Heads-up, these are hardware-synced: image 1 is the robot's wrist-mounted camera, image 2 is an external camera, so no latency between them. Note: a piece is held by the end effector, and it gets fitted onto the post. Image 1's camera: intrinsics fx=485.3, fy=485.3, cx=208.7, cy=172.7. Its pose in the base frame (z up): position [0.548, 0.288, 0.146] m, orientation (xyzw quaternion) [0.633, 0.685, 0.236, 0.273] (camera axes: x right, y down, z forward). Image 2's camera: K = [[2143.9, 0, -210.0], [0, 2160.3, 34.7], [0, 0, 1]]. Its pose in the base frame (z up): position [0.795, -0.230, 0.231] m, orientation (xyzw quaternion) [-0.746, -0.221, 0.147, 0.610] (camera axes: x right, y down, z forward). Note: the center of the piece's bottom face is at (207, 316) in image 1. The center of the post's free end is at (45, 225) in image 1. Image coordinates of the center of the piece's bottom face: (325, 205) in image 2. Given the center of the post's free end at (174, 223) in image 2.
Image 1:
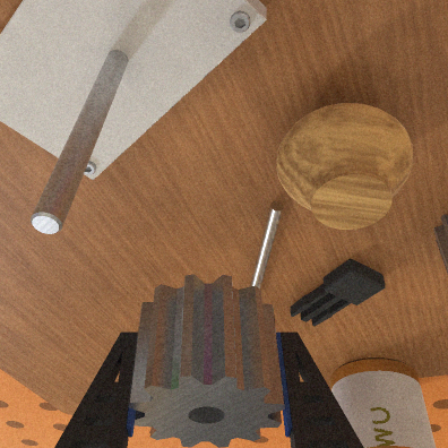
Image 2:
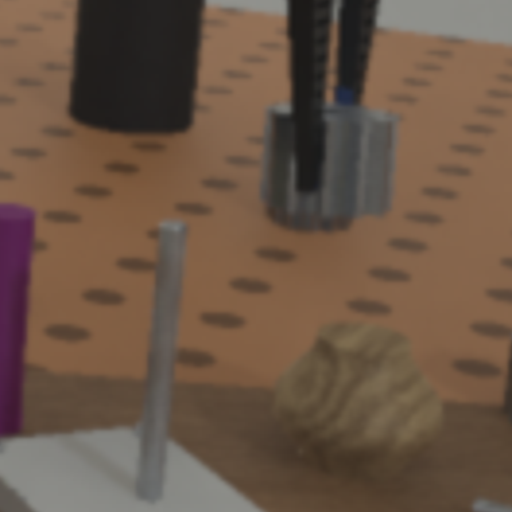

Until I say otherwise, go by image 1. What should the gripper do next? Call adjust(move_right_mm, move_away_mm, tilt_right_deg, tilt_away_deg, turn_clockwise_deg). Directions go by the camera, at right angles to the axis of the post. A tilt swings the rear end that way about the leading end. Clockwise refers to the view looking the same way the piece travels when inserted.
adjust(-39.8, -19.3, -4, 4, 0)
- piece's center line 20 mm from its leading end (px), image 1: (206, 397)
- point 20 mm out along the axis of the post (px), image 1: (9, 308)
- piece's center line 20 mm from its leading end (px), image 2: (330, 126)
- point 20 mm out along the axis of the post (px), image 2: (181, 143)
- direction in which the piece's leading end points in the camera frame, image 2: [-0.04, 0.99, 0.12]
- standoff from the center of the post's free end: 1.6 mm
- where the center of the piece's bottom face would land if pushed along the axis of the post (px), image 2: (324, 211)
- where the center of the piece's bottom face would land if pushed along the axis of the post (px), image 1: (207, 310)
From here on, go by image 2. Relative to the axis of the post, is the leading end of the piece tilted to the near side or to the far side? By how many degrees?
near side, 5 degrees
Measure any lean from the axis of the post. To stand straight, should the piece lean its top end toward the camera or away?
toward
